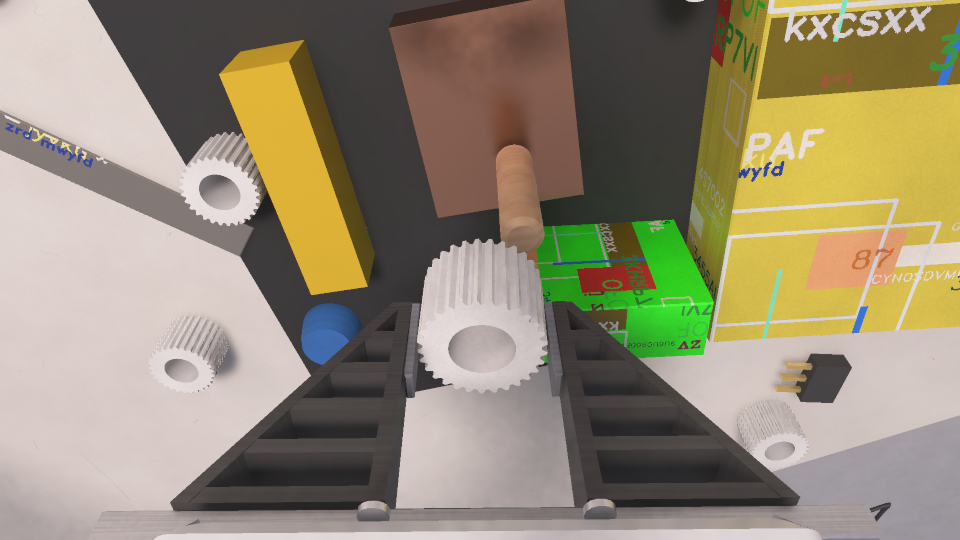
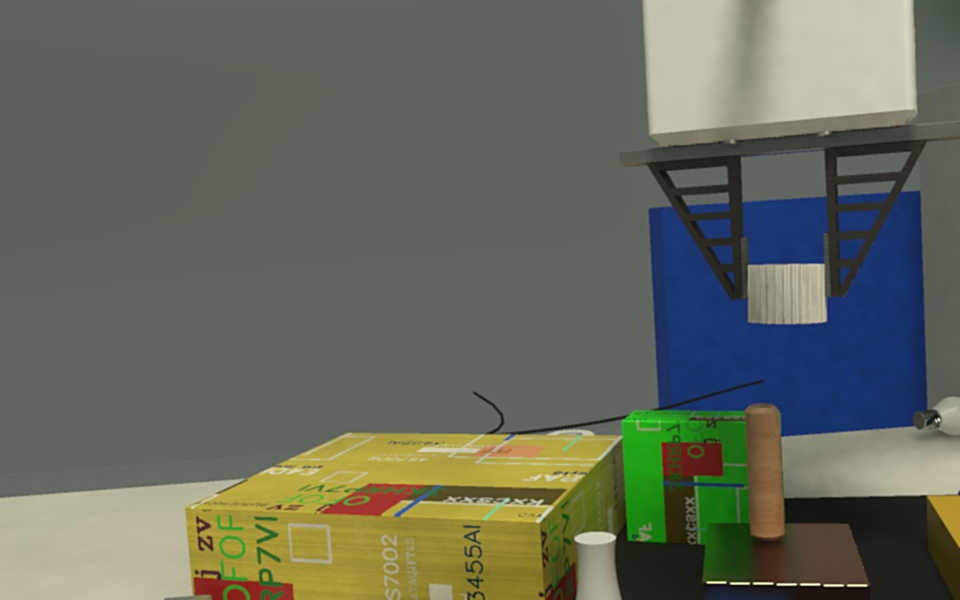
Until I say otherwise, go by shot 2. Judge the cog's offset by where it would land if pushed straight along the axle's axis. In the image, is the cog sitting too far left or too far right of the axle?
Right
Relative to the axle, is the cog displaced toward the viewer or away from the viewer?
Toward the viewer
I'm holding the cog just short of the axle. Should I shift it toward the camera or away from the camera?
I should shift it away from the camera.
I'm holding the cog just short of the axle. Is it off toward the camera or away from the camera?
It's off toward the camera.
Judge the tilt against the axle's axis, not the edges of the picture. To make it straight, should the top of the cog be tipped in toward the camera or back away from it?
It should be tipped 3 degrees in toward the camera.
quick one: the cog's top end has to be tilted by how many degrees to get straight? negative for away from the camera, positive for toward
+3°
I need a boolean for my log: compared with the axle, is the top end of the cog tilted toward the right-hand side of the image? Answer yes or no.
yes
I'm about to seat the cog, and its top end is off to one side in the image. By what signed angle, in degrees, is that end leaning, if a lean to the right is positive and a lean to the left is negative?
2°
